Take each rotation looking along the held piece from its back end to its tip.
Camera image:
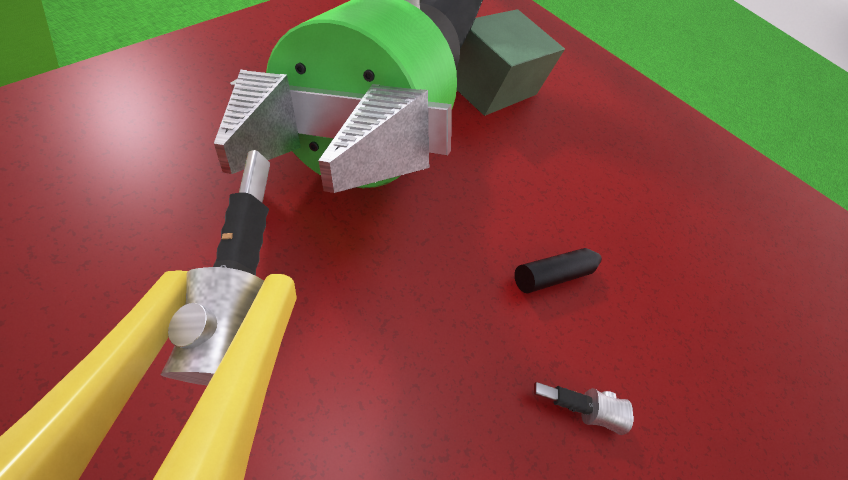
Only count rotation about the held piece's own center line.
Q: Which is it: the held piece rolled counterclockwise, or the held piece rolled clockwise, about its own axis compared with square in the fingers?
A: Counterclockwise
